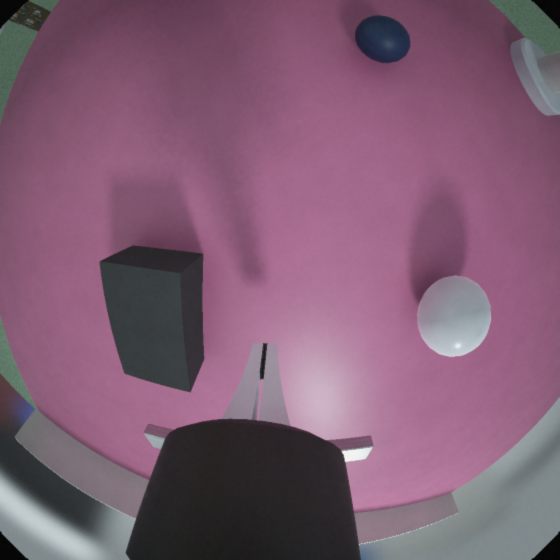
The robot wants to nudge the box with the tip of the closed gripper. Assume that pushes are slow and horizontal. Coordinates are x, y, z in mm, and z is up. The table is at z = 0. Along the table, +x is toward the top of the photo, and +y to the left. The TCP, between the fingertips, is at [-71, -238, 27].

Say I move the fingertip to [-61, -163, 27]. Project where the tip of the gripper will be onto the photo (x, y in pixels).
[154, 326]

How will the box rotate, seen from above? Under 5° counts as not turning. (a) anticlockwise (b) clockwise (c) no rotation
c
